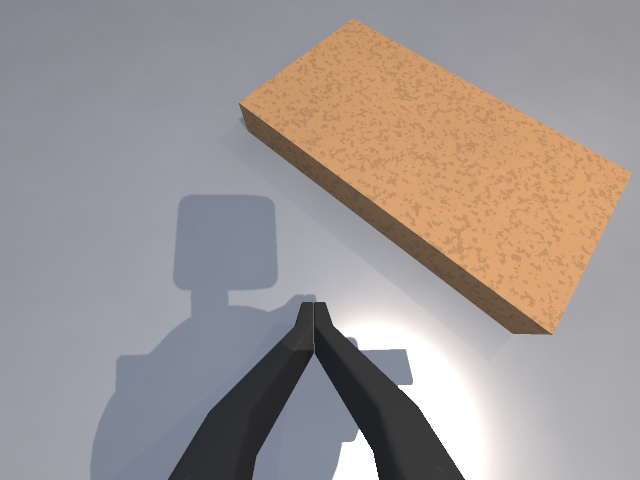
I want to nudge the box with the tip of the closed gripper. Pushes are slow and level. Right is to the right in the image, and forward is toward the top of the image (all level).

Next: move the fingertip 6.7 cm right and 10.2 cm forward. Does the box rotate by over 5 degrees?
No.
